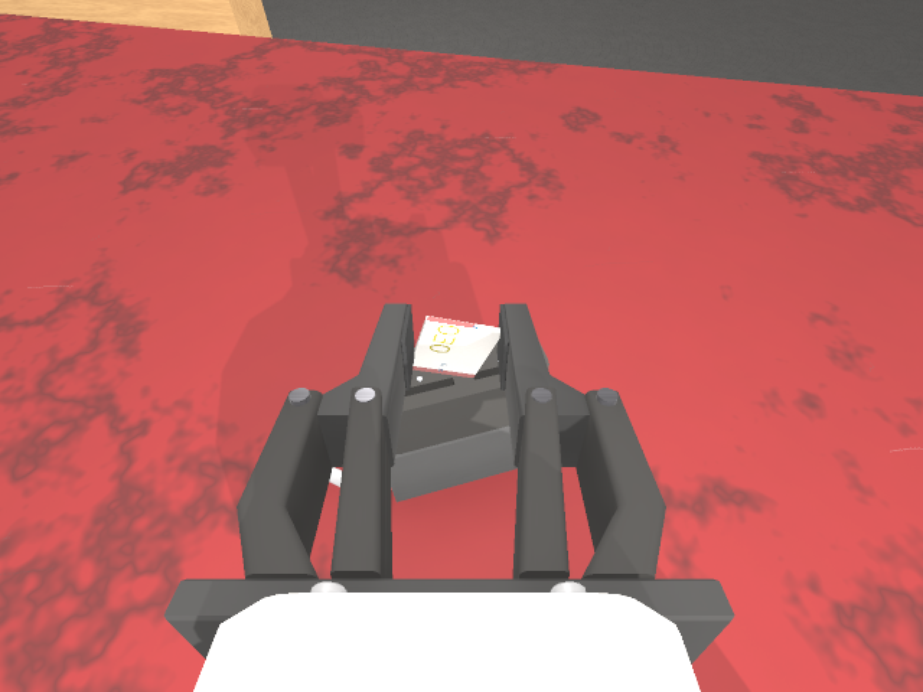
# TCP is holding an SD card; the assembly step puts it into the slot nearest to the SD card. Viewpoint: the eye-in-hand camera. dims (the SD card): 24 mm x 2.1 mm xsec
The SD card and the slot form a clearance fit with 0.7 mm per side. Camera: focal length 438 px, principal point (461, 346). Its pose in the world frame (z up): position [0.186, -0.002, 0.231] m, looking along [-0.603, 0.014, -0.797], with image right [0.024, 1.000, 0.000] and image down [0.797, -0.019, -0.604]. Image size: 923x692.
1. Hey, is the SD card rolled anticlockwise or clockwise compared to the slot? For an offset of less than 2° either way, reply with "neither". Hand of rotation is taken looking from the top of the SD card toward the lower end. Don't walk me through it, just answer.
Clockwise
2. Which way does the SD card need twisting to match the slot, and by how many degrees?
Counterclockwise, 16°
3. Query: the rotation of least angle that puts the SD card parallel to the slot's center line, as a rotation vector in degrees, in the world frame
[15, -7, 0]
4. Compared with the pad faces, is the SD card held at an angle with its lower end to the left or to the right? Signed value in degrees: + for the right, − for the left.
-15
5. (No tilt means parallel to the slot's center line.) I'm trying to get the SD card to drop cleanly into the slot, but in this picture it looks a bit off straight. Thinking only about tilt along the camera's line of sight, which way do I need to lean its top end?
Away from the camera
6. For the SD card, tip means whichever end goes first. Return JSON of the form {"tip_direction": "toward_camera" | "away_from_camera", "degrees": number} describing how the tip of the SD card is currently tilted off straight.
{"tip_direction": "away_from_camera", "degrees": 8}
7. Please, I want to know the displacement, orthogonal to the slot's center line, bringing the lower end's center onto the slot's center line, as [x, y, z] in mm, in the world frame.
[-1.3, -8.0, 0.0]
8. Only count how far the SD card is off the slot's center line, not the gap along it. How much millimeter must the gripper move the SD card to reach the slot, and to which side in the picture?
7.8 mm to the left
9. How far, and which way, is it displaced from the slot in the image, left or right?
7.8 mm right
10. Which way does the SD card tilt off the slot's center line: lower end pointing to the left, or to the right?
Left
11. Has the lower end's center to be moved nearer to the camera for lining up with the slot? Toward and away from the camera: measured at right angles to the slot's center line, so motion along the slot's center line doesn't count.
No
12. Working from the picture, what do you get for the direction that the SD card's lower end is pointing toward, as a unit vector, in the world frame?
[-0.12, -0.26, -0.96]
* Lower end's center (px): (441, 371)
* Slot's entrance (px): (422, 388)
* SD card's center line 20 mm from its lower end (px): (455, 344)
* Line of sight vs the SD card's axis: 30°
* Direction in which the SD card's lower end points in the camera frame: [-0.27, 0.49, 0.83]
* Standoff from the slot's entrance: 13.7 mm
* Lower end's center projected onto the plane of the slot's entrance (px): (442, 391)
